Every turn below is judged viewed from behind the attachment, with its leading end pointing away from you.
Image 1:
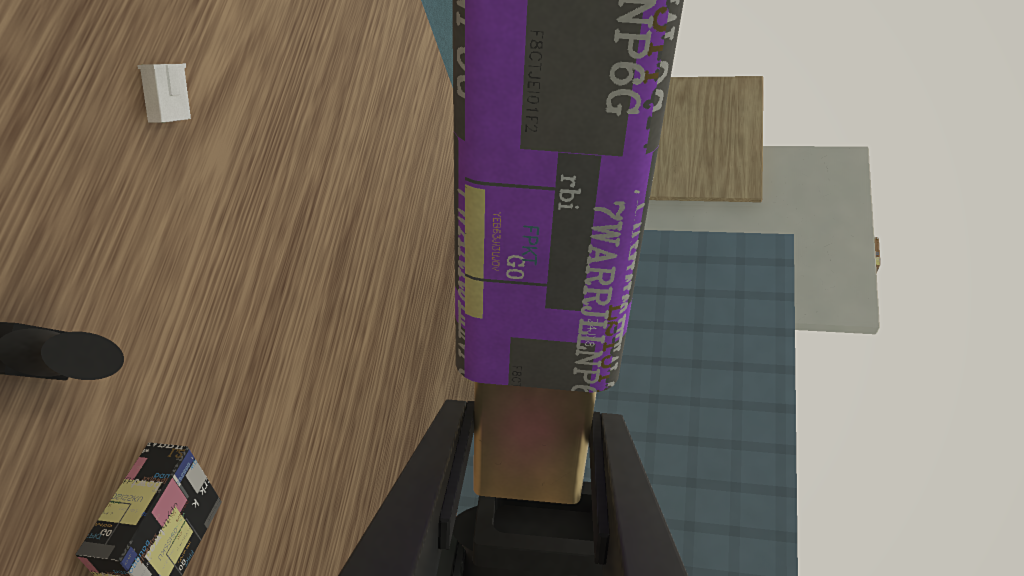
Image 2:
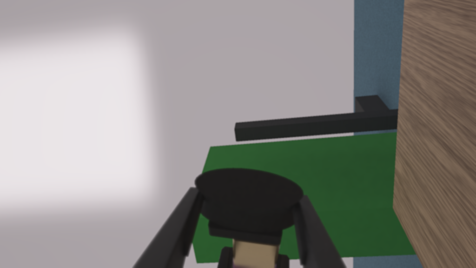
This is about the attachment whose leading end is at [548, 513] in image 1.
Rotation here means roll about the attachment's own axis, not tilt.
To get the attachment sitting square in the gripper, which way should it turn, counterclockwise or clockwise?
Counterclockwise
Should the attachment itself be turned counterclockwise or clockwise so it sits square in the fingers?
Counterclockwise
